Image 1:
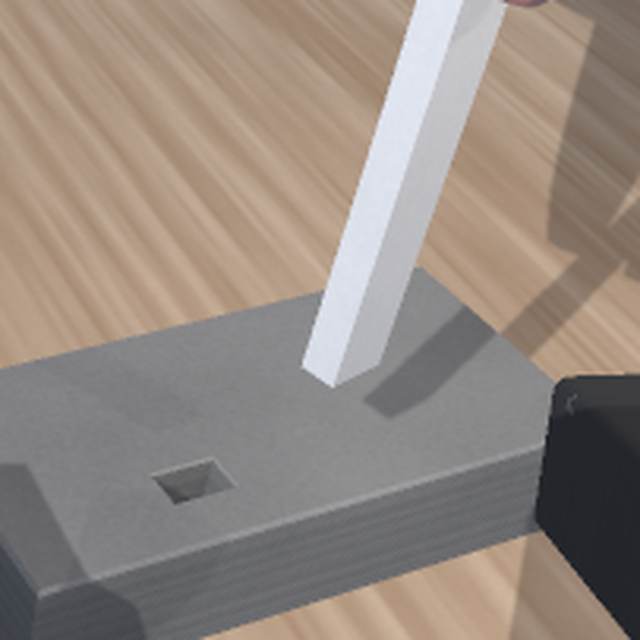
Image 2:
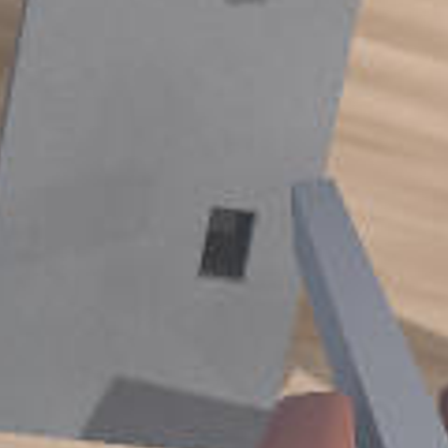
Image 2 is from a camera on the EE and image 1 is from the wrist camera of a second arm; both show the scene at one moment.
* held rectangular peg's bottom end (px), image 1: (340, 365)
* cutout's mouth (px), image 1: (194, 479)
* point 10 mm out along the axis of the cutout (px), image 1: (211, 411)
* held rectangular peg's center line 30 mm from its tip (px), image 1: (427, 106)
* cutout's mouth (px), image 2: (226, 243)
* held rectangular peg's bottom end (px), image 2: (313, 214)
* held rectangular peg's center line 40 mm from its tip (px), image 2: (375, 381)
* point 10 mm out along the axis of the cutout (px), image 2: (231, 277)
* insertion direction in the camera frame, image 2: [-0.20, -0.13, 0.97]
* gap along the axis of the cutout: 17.7 mm
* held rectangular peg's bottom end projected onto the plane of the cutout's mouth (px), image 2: (296, 161)
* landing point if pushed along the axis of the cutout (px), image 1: (302, 490)
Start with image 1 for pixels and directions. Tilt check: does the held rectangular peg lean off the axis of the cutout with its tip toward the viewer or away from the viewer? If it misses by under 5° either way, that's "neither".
neither
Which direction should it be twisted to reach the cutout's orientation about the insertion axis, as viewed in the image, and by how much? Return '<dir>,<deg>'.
clockwise,13
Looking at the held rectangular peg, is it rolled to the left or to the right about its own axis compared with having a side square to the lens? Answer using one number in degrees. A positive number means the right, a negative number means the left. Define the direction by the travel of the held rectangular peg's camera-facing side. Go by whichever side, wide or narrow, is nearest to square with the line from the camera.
-30
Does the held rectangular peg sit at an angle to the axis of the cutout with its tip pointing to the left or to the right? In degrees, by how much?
left, 1°
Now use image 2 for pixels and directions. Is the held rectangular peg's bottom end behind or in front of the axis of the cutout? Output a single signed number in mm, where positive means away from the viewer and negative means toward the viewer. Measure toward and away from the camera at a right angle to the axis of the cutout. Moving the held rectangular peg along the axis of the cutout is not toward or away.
-7.4
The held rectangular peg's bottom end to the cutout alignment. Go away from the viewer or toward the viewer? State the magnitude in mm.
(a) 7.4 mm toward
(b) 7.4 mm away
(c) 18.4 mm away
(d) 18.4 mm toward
b
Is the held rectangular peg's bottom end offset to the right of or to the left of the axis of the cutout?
right
